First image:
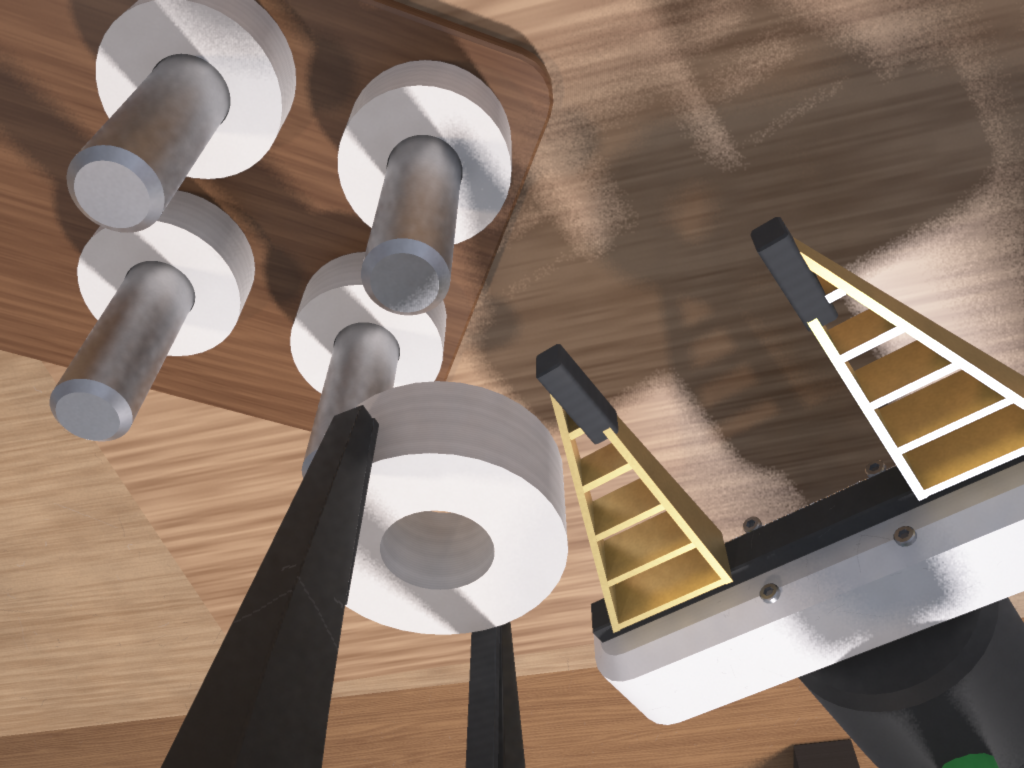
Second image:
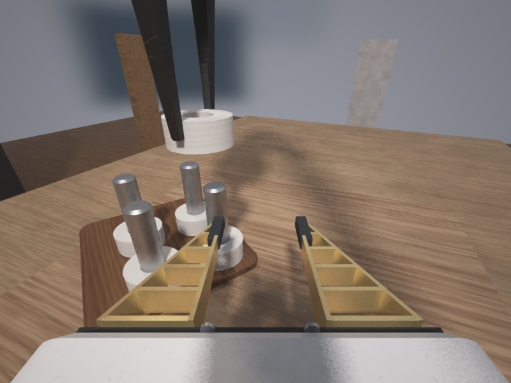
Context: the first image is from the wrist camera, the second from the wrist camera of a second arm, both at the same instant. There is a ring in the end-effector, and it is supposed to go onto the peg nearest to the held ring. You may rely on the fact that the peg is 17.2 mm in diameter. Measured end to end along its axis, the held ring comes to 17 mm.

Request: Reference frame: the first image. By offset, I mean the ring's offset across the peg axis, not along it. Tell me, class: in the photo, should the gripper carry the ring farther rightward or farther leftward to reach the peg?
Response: It should carry it farther leftward.
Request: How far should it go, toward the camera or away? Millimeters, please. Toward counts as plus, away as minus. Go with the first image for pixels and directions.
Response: +14 mm
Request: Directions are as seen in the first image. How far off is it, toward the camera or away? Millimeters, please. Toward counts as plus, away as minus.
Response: -14 mm
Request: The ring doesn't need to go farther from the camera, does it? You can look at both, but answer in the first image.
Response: No, it doesn't.
